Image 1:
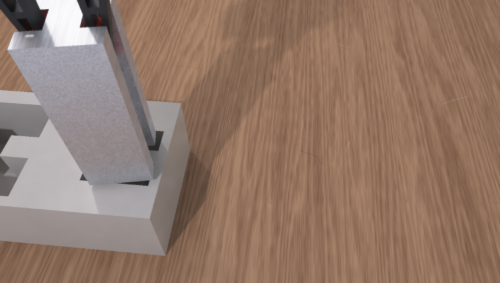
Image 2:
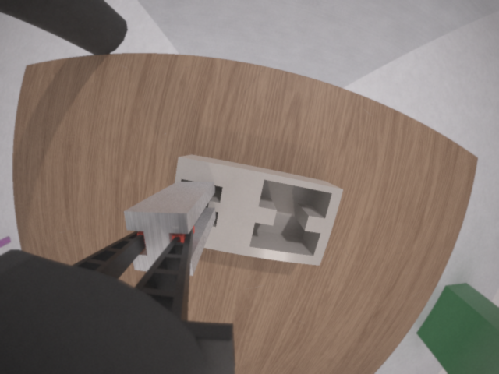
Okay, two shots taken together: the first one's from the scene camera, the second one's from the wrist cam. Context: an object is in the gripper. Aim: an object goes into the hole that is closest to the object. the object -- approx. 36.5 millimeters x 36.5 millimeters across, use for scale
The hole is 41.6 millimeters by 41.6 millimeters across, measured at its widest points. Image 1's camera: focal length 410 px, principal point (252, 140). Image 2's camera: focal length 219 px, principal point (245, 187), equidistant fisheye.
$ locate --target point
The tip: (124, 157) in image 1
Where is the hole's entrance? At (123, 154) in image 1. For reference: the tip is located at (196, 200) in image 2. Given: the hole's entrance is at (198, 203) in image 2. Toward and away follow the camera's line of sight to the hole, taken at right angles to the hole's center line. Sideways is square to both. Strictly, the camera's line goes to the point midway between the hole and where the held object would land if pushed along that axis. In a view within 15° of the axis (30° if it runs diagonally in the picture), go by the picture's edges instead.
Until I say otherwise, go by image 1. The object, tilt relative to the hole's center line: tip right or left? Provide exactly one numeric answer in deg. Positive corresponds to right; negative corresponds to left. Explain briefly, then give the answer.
Tip at (124, 157)
50 mm back along its center line: (100, 101)
If it were straight, that would be at (100, 101)
The difference has a component of 0.6 px left
At about 2.03 px/mm, that's 0.6 / 2.03 = 0.3 mm
Its tail end leans asin(0.3 / 50) = 0° that way
Answer: 0
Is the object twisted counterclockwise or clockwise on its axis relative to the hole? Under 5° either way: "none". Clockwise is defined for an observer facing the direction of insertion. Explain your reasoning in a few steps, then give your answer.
Across its tip, its midline runs from (94, 159) to (154, 154)
Matched to the hole, that would run from (95, 155) to (153, 159)
So it's rolled about 11° counterclockwise
Answer: counterclockwise
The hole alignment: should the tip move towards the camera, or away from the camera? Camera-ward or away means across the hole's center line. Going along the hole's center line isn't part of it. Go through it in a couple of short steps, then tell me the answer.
Image 1: tip at (124, 157), hole at (123, 154)
Image 2: tip at (196, 200), hole at (198, 203)
Let g be the gap along the axis, d the offset away from image 1's camera, and s the offset to the right in image 1
s ≈ -0.2 mm
In image 1 it looks -1.6 mm out along the axis: 0.63 g + 0.78 d = -1.6
In image 2 it looks -3.6 mm across the axis (right is positive): 0.89 d - 0.45 s = -3.6
Solving: g = 2.6 mm, d = -4.1 mm
Answer: away
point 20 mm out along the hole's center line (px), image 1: (115, 134)
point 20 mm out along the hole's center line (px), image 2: (193, 209)
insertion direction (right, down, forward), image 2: [0.01, -0.18, 0.98]
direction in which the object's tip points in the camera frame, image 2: [0.00, -0.18, 0.98]
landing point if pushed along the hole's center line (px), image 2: (196, 199)
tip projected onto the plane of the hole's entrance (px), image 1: (125, 159)
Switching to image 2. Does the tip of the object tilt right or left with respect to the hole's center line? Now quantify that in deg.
0°
